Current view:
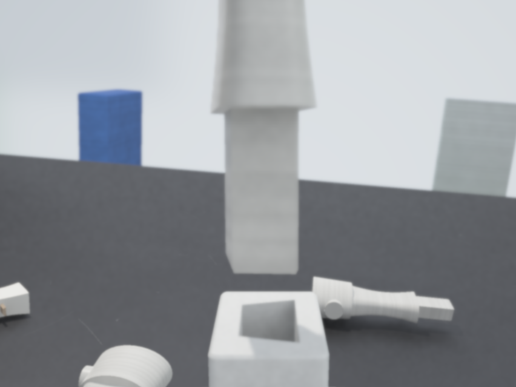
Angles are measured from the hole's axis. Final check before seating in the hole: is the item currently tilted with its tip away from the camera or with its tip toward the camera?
It is tilted with its tip 7° toward the camera.

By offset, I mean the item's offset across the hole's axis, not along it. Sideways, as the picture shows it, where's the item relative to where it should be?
Too far left

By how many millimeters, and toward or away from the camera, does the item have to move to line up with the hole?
4.1 mm away from the camera.

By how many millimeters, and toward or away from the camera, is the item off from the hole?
4.1 mm toward the camera.
